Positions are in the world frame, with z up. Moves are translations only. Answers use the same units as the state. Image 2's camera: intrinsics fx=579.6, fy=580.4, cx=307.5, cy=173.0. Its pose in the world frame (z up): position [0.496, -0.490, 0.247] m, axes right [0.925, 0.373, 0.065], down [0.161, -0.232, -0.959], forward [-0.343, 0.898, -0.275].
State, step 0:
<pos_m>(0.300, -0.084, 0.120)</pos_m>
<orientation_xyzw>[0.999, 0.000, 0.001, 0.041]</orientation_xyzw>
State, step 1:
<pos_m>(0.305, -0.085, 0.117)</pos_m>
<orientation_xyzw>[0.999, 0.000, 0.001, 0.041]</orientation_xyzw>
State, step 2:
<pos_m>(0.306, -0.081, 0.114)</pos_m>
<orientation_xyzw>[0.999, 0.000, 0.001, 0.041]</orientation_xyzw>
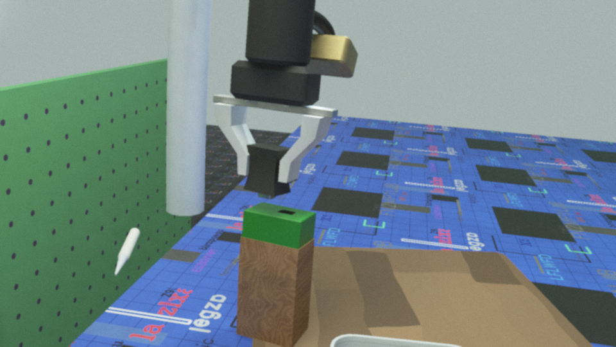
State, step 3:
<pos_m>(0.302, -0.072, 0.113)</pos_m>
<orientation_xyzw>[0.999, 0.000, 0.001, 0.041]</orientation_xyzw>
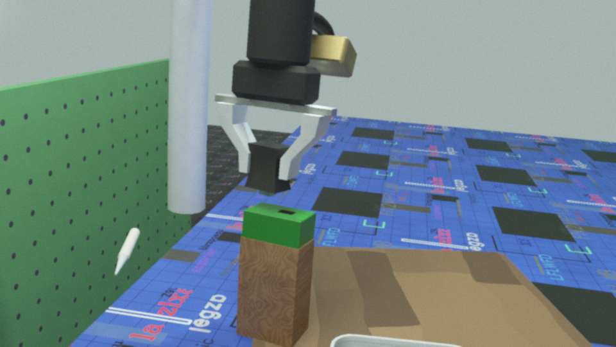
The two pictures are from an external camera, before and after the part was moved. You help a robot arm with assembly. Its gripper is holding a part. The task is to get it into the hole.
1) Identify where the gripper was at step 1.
(0.305, -0.085, 0.117)
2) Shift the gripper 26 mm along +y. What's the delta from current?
(0.000, 0.026, 0.000)
